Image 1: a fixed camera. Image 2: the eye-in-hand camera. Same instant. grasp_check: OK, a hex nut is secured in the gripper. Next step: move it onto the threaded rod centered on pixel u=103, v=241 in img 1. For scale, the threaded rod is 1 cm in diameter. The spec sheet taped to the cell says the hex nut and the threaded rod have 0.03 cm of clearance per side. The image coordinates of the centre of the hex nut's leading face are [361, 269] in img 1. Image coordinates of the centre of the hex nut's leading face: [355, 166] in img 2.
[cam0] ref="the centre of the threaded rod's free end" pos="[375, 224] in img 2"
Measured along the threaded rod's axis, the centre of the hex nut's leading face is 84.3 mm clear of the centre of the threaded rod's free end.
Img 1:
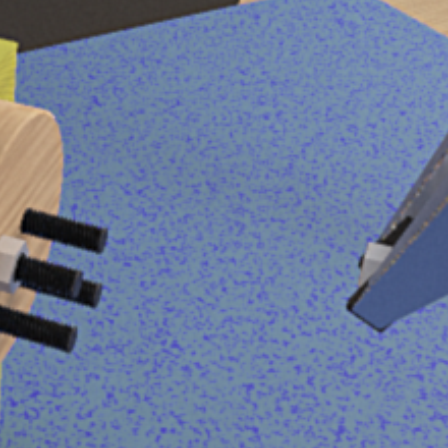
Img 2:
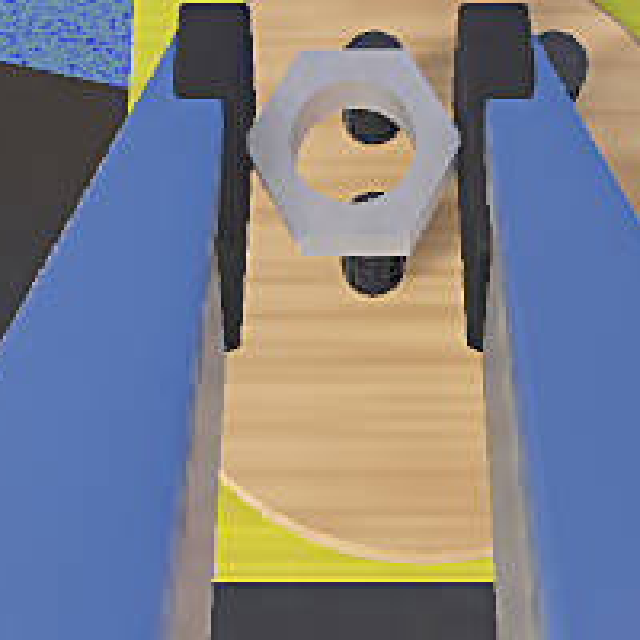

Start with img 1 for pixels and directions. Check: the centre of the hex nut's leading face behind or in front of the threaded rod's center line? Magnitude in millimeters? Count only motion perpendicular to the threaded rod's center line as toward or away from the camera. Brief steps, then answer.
Img 1: leading end at [361, 269], threaded rod at [103, 241]
Img 2: leading end at [355, 166], threaded rod at [375, 224]
Let g be the gap along the axis, d the offset away from img 1's camera, and s the offset downward in img 1
s ≈ -12.5 mm
In img 1 it looks 81.2 mm out along the axis: 0.98 g + 0.21 d = 81.2
In img 2 it looks -2.0 mm across the axis (right is positive): -0.85 d + 0.53 s = -2.0
Solving: g = 84.0 mm, d = -5.4 mm
Final answer: In front, 5.4 mm
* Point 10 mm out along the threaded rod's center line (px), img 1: [131, 248]
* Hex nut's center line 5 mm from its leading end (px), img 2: [354, 151]
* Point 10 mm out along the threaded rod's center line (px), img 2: [376, 208]
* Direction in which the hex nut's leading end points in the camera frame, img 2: [0.03, 0.41, 0.91]
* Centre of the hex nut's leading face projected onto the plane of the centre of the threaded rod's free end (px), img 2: [355, 322]
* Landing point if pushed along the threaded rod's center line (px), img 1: [109, 205]
